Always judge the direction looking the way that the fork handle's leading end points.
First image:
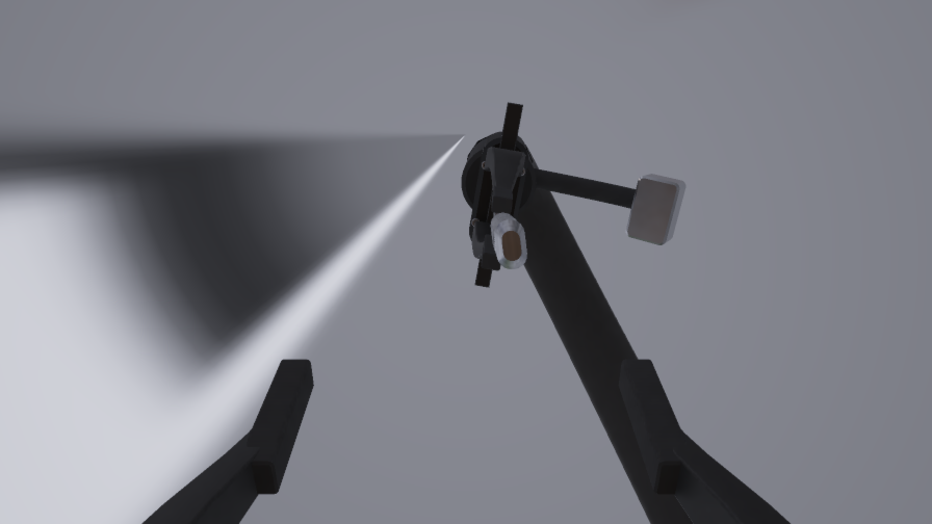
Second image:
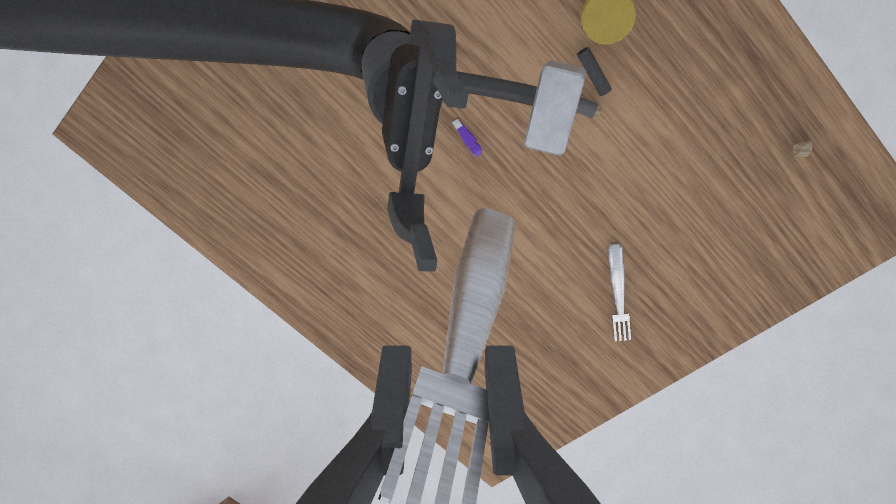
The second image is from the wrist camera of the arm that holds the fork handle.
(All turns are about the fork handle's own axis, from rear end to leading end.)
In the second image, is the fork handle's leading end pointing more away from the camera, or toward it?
Away

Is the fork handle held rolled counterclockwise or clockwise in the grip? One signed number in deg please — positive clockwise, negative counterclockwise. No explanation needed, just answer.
17
